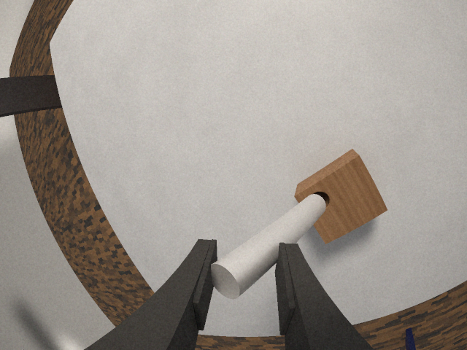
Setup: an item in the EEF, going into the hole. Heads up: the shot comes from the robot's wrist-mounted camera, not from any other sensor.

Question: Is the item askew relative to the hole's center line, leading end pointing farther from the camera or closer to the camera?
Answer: Farther
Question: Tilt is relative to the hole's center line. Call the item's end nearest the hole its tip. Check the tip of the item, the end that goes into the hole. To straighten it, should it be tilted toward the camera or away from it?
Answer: Toward the camera
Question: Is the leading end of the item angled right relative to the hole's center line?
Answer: Yes
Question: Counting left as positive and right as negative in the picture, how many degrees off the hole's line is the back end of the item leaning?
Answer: 20°
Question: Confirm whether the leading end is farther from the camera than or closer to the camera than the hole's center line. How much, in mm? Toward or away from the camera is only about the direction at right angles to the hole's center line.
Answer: 11.9 mm closer
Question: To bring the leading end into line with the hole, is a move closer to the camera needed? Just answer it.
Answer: No
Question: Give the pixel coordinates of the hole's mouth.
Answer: [319, 201]
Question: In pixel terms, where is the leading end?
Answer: [315, 205]
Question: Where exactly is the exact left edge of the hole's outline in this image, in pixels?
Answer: [309, 201]
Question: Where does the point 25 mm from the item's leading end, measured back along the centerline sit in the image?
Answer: [299, 219]
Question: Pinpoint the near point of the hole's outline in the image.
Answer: [319, 191]
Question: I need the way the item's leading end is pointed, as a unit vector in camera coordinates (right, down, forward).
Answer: [0.66, -0.21, 0.72]
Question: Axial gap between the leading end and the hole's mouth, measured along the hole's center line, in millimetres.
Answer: 34.8 mm
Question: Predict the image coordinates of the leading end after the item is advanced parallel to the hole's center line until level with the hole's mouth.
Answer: [315, 187]
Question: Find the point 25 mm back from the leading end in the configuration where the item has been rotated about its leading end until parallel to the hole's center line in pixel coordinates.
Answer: [314, 223]
